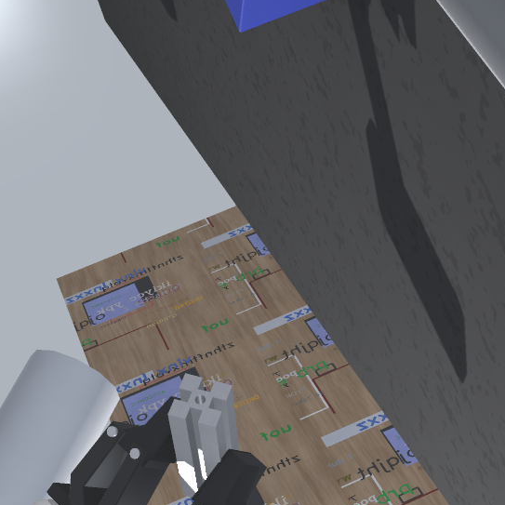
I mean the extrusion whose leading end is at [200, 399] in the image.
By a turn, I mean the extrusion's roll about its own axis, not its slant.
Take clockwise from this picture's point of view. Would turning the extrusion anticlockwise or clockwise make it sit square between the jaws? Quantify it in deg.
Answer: clockwise, 27.6°
